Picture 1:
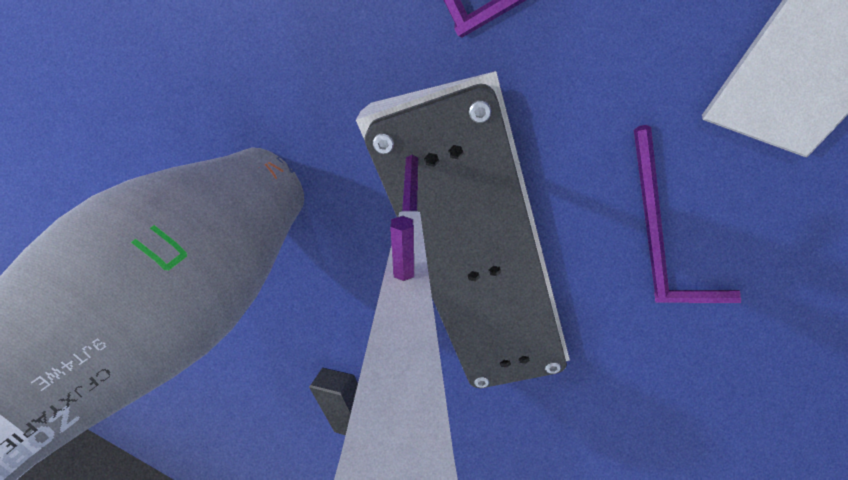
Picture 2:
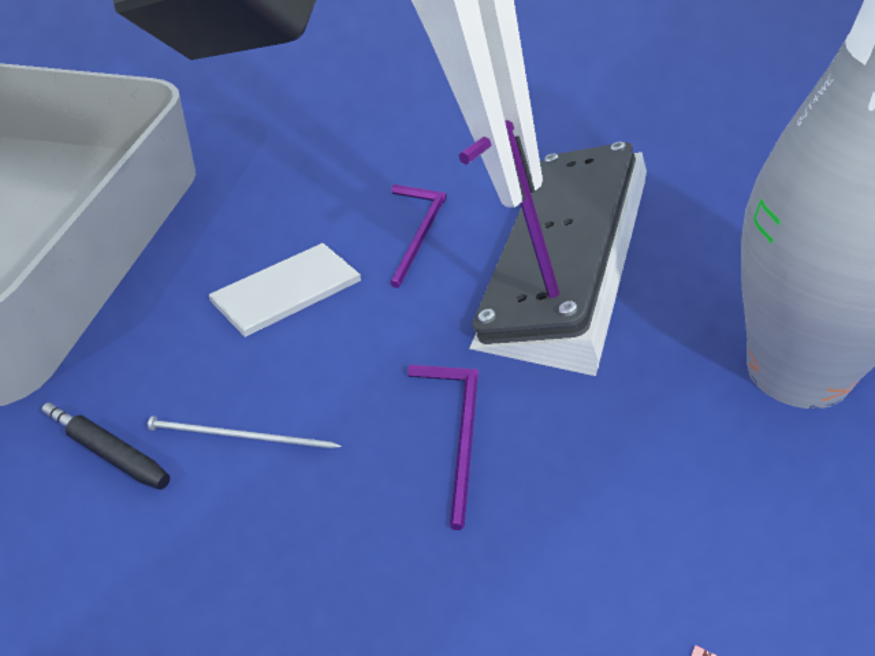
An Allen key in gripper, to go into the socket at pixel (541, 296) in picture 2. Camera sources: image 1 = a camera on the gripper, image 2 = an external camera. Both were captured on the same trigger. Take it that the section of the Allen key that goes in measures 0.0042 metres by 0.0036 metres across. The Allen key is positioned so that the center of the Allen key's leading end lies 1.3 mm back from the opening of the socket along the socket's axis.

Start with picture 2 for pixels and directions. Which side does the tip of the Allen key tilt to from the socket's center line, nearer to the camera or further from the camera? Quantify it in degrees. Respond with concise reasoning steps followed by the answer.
Tip at (554, 295)
50 mm back along its center line: (513, 156)
If it were straight, that would be at (508, 165)
The difference has a component of 7.6 px further from the camera
At about 1.41 px/mm, that's 7.6 / 1.41 = 5.4 mm
Its tail end leans asin(5.4 / 50) = 6° that way, so its tip points nearer to the camera
So: 6 degrees nearer
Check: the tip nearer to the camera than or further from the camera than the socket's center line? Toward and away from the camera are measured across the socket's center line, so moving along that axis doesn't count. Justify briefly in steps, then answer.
Picture 2: tip at (554, 295), socket at (541, 296)
Picture 1: tip at (412, 160), socket at (431, 159)
Let g be the gap along the axis, d the offset away from picture 2's camera, and s the offset to the right in picture 2
s ≈ 3.9 mm
In picture 2 it looks -1.2 mm out along the axis: 0.83 g + 0.56 d = -1.2
In picture 1 it looks -5.7 mm across the axis (right is positive): 0.72 d - 0.69 s = -5.7
Solving: g = 1.4 mm, d = -4.2 mm
So: Nearer
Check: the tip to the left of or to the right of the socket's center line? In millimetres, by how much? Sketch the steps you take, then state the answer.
Tip at (554, 295), socket at (541, 296)
Gap along the axis ≈ 1.3 mm
Pushed straight in, it lands at (555, 298)
Its miss has a component of 11.9 px to the right
Scale that way ≈ 3.01 px/mm
Offset = 11.9 / 3.01 = 4.0 mm
So: 4.0 mm right
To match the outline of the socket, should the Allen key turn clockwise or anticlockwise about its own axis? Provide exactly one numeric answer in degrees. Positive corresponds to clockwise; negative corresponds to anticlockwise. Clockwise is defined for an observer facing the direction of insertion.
-19
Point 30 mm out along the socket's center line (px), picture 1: (428, 207)
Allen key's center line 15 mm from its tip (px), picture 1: (410, 187)
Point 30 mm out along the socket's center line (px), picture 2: (515, 222)
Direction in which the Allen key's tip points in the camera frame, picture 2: [0.31, 0.84, 0.46]
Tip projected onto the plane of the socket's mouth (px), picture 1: (412, 158)
